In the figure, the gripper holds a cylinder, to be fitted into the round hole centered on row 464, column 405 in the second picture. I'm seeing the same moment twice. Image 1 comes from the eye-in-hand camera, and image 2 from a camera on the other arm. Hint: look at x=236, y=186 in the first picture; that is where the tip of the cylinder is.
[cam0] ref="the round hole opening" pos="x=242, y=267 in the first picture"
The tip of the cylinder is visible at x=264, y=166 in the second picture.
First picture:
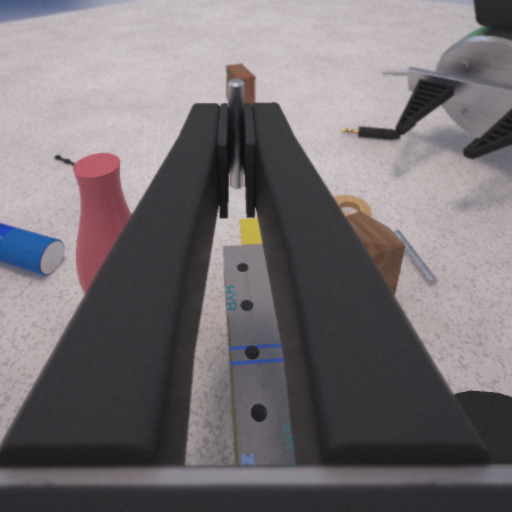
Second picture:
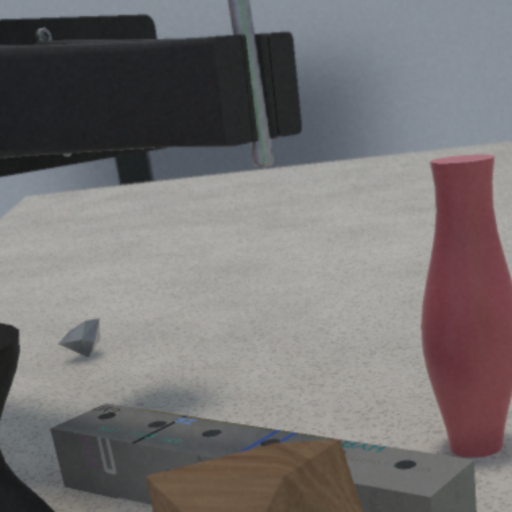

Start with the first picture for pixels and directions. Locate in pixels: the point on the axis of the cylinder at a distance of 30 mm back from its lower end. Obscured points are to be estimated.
x=236, y=103
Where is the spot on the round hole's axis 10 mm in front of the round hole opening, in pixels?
x=242, y=251
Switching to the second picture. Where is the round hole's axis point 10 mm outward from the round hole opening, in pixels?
x=402, y=427
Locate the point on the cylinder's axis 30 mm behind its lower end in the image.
x=243, y=29
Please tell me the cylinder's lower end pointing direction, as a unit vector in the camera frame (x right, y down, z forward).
[0.11, 0.91, 0.39]
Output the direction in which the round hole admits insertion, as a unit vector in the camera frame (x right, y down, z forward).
[0.09, 0.91, 0.41]
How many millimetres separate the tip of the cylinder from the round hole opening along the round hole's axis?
71 mm
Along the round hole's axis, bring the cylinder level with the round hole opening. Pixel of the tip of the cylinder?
x=300, y=439
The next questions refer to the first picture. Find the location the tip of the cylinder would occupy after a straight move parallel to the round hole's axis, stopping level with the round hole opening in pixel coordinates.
x=238, y=337
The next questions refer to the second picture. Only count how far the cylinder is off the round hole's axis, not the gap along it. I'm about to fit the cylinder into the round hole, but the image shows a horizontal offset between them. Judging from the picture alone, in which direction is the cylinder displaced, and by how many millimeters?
Left, 26 mm.
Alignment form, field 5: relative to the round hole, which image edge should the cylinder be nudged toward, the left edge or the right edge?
Right edge
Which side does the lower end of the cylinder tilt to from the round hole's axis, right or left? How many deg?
right, 1.4°
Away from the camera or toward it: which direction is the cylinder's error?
Away from the camera.
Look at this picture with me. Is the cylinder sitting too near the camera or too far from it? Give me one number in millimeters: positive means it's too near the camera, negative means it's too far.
-25 mm
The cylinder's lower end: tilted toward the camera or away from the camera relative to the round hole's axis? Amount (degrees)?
toward, 1.0°
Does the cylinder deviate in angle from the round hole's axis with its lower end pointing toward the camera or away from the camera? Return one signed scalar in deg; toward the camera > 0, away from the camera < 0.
+1.0
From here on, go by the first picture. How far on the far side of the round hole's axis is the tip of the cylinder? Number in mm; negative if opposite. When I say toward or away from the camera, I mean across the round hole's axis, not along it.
-36
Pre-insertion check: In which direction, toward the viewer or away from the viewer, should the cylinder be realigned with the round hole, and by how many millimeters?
Away from the viewer, 36 mm
